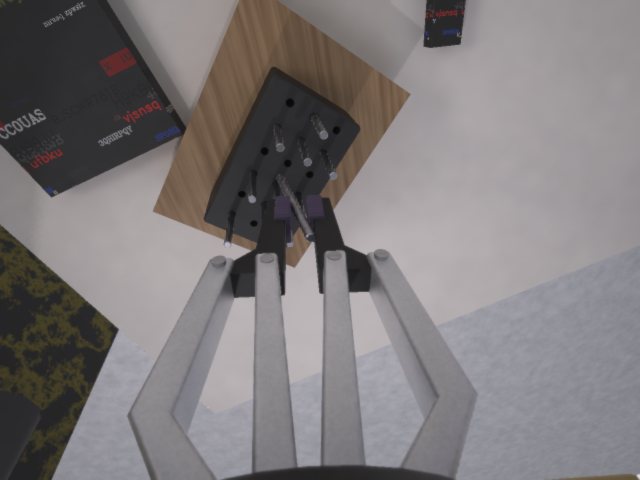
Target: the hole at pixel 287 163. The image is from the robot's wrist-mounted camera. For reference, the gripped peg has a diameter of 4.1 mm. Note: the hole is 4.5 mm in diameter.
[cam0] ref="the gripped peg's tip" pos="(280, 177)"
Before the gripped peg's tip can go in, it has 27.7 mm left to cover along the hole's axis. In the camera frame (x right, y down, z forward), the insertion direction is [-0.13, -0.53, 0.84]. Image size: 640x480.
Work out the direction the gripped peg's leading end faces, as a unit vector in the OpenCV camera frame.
[-0.27, -0.51, 0.82]
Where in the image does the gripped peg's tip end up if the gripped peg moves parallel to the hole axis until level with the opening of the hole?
(277, 159)
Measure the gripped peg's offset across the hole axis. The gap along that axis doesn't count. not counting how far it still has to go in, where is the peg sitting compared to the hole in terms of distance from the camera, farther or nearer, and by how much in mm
nearer, 3.5 mm
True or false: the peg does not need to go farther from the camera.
False
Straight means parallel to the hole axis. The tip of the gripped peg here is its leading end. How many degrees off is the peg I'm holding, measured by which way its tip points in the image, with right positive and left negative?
-8°
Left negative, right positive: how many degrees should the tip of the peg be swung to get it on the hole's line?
8°
